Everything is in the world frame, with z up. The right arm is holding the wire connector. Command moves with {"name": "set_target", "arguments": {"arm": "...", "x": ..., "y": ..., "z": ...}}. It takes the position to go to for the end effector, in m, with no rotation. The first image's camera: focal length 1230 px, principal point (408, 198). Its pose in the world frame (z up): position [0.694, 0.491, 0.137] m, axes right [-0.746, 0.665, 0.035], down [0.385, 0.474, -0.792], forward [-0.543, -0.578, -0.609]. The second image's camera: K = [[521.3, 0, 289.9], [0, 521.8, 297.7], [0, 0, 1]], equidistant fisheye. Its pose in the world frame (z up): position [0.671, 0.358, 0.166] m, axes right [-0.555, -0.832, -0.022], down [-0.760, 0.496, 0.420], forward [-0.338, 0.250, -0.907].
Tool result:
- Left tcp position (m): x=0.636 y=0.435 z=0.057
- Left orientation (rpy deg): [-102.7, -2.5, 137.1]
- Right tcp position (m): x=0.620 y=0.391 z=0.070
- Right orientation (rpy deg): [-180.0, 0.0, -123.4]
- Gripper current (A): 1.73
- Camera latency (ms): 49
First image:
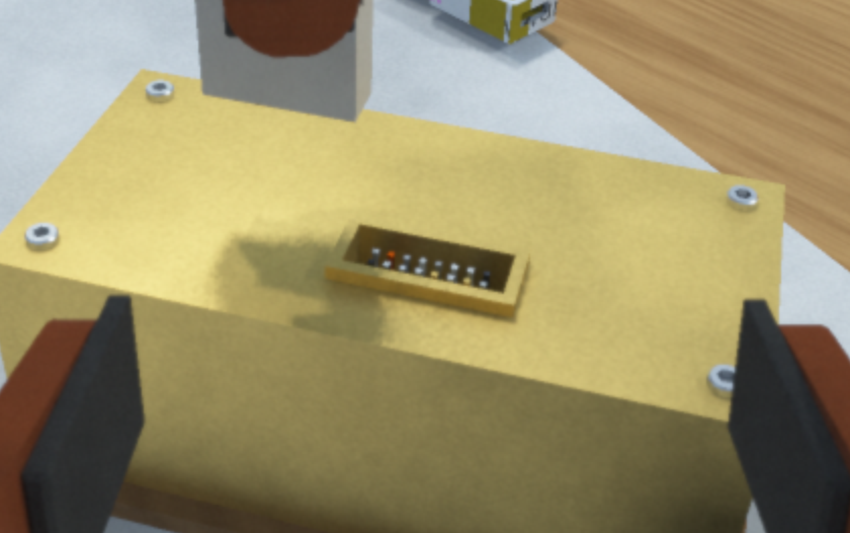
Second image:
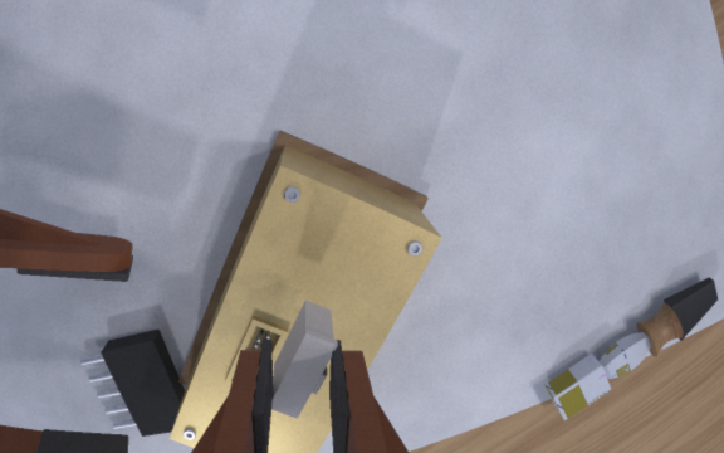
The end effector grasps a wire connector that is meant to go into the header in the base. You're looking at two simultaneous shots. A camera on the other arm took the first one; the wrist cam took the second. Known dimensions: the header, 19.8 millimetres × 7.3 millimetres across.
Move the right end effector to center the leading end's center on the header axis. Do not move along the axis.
{"name": "set_target", "arguments": {"arm": "right", "x": 0.614, "y": 0.411, "z": 0.070}}
